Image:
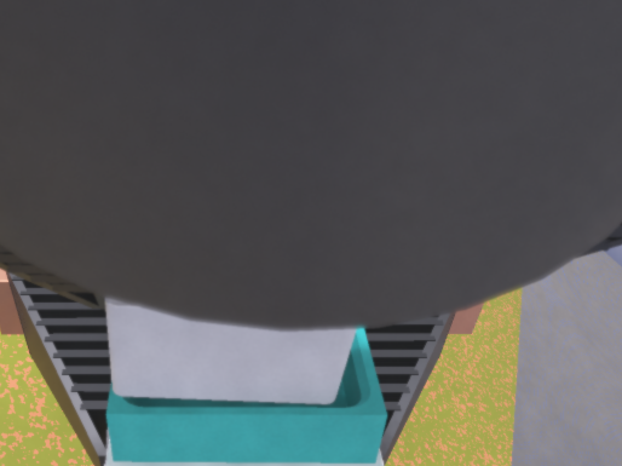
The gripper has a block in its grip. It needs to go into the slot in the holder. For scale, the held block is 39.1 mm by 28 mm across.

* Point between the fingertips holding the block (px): [228, 287]
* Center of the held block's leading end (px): [223, 341]
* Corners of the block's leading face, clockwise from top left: [125, 287], [320, 294], [336, 405], [111, 396]
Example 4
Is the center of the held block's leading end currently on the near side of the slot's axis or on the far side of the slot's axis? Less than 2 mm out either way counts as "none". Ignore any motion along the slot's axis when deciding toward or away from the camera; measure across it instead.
Near side
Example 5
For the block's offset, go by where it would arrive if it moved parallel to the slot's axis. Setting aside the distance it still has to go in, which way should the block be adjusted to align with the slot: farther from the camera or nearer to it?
Farther
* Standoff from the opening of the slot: 2.9 mm
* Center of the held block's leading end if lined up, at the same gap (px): [242, 333]
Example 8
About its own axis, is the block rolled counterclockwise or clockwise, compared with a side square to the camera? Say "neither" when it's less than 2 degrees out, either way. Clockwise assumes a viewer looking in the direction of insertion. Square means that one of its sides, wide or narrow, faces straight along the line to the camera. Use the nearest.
Counterclockwise
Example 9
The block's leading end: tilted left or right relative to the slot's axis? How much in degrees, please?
3 degrees left
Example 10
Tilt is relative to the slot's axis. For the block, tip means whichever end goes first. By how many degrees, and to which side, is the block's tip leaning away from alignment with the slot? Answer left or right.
3 degrees, left
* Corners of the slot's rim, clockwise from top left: [139, 298], [340, 297], [365, 402], [125, 401]
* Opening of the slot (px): [241, 345]
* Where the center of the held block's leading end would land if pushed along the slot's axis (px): [223, 353]
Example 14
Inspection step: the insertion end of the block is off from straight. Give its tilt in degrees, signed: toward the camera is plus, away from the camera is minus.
-7°
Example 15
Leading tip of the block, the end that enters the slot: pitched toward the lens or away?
Away
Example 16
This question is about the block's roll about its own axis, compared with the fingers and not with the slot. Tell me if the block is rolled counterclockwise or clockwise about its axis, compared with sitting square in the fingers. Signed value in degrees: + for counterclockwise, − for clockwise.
0
